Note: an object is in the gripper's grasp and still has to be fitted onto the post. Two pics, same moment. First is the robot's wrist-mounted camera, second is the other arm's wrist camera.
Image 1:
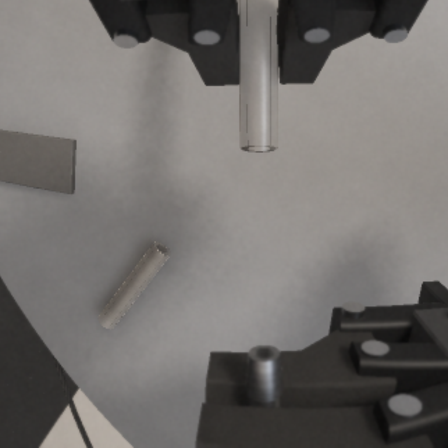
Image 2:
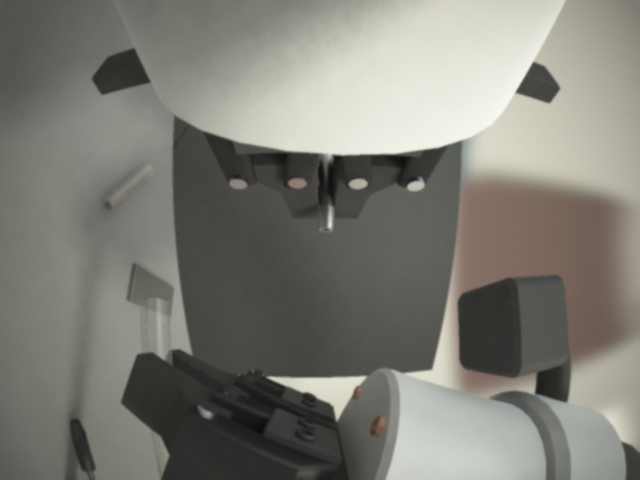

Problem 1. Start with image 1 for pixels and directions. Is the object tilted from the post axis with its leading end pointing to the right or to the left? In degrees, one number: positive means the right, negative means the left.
-1
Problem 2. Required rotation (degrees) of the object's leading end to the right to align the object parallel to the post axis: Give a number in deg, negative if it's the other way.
1
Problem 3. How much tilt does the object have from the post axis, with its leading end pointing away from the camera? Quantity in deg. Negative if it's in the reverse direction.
6
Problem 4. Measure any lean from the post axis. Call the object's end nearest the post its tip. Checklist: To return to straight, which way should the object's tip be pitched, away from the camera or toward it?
The tip should be pitched 6° toward the camera.
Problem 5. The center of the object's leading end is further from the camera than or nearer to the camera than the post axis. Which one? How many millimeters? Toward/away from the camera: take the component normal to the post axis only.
further, 52.3 mm
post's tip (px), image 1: [264, 353]
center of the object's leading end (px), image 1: [259, 148]
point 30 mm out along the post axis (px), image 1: [262, 128]
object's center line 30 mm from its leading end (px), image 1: [258, 26]
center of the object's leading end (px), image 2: [154, 299]
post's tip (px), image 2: [325, 229]
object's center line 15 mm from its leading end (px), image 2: [156, 348]
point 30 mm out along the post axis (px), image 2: [325, 333]
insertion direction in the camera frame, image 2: [0.00, -0.96, 0.29]
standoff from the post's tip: 22.8 mm
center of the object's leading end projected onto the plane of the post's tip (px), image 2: [163, 228]
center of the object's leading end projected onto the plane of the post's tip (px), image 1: [260, 236]
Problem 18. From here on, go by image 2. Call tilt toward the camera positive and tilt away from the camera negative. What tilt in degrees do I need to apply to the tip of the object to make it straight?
+2°
